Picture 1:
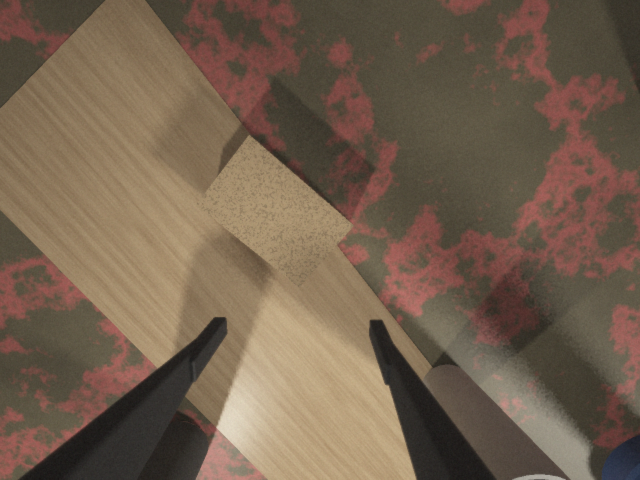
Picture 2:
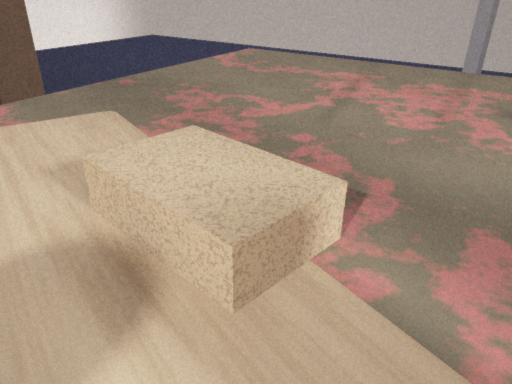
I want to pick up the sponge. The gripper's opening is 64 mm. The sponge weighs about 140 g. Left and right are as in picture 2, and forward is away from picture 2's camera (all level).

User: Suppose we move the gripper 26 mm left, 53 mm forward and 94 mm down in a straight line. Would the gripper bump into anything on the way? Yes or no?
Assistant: Yes
